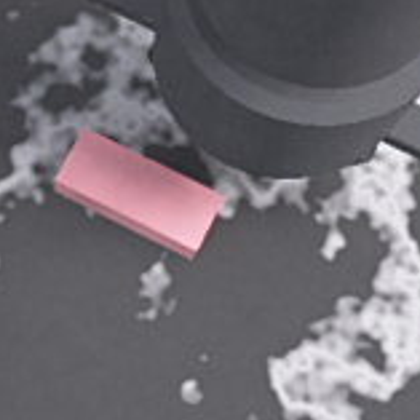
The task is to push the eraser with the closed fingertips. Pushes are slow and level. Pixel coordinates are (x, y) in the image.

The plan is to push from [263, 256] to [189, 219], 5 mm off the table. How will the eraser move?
It slides along with almost no turn.

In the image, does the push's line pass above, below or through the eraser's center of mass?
Through it

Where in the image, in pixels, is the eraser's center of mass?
[138, 193]

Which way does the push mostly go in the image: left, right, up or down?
left
